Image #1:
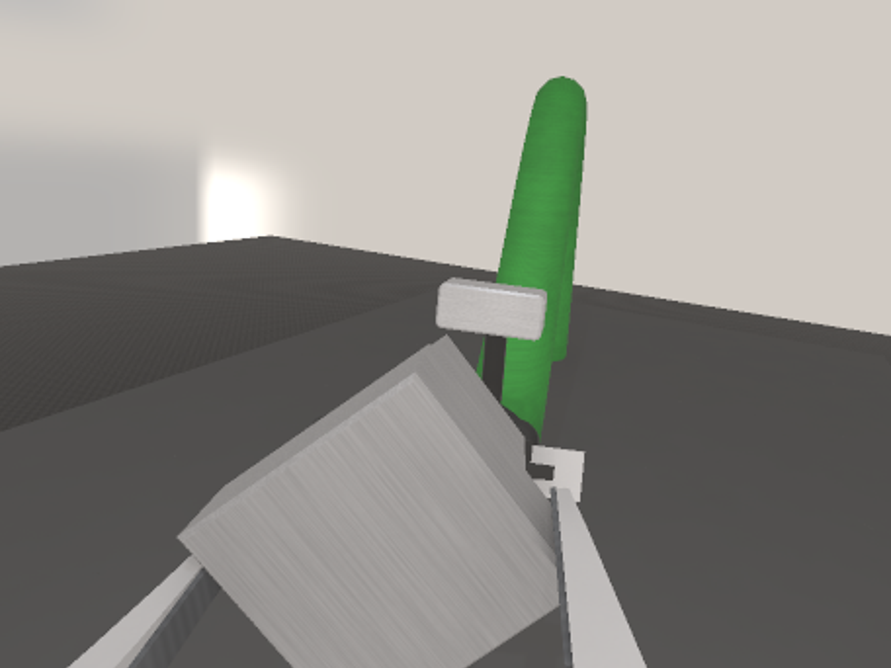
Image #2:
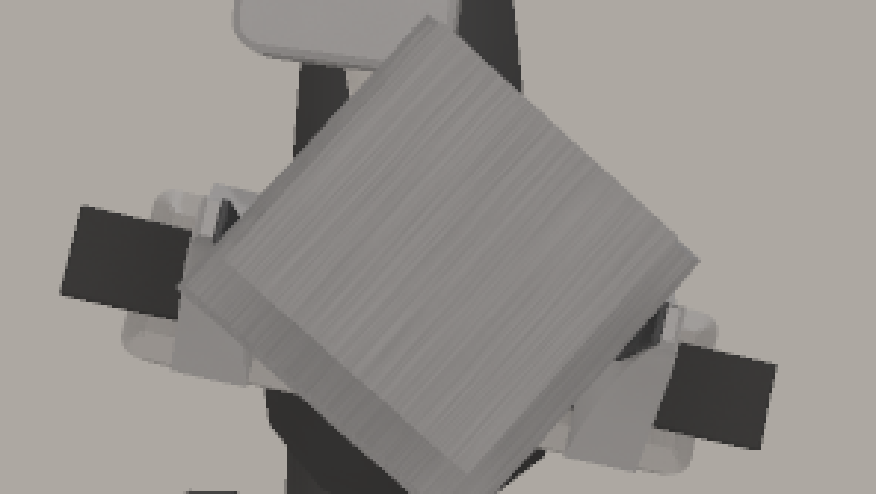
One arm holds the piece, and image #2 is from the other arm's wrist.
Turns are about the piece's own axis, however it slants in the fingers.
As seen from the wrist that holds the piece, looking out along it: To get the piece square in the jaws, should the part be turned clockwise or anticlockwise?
Clockwise

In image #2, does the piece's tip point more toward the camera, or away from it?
Toward
